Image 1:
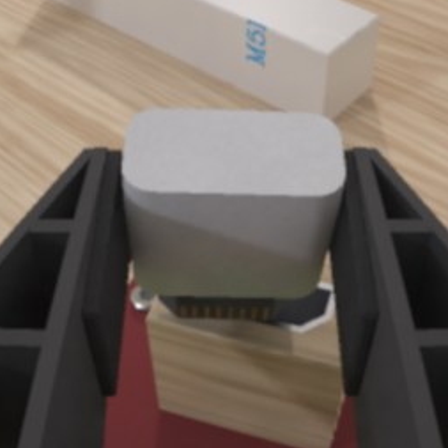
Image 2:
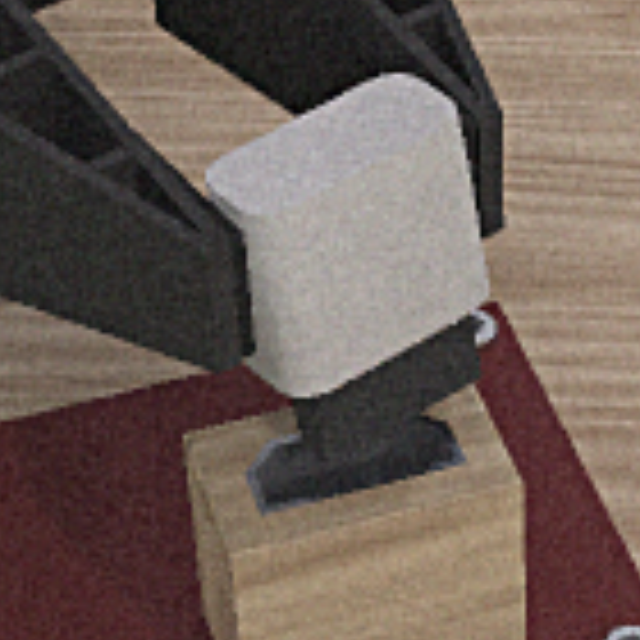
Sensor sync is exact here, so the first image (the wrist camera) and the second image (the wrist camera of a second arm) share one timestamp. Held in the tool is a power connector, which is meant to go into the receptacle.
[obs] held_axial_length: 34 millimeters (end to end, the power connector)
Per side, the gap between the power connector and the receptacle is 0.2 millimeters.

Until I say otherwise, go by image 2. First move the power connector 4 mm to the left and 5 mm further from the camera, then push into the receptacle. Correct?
No. That move goes the wrong way. Swing the power connector's back end 6 degrees to the right and 5 degrees nearer to the camera, pivoting on its tip. Roll it 18 degrees clockwise, as seen from its back end. Shift the power connector 4 mm to the left and 5 mm nearer to the camera. Then push it straight in.
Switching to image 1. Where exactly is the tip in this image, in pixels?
(224, 296)
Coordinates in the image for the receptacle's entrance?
(262, 295)
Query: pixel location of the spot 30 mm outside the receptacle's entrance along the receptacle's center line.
(269, 151)
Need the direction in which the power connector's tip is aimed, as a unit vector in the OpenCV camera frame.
[-0.04, 0.59, 0.81]
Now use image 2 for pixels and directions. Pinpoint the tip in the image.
(384, 405)
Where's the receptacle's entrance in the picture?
(350, 456)
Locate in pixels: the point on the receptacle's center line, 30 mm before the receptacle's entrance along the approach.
(335, 241)
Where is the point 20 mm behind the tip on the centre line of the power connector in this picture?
(354, 255)
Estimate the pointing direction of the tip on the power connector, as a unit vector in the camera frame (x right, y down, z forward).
[0.16, 0.80, 0.58]
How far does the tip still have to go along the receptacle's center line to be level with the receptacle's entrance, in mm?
2 mm
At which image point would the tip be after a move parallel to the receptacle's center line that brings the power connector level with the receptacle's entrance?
(385, 421)
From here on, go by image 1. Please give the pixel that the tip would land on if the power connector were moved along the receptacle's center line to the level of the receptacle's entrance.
(224, 305)
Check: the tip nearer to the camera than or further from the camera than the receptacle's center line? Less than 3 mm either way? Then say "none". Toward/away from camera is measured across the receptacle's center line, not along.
none
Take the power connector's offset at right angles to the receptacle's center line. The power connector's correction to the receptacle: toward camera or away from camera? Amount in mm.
Away from camera, 2 mm.
